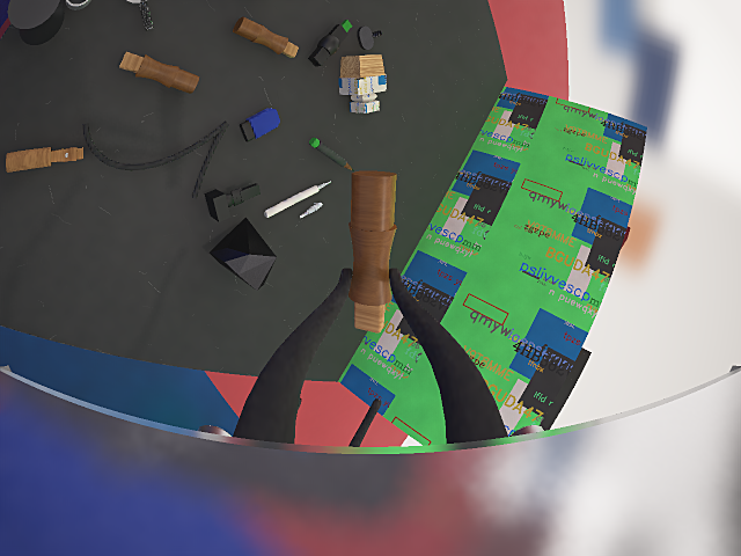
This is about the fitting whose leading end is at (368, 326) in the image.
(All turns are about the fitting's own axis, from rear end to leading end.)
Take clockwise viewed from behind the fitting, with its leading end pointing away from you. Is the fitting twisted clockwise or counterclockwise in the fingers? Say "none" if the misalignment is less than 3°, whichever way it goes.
clockwise
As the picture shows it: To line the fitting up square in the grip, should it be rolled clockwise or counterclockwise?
counterclockwise
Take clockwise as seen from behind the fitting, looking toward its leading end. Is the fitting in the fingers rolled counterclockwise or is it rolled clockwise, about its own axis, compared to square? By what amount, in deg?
clockwise, 20°
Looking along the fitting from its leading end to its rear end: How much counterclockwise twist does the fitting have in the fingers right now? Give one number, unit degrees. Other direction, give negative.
20
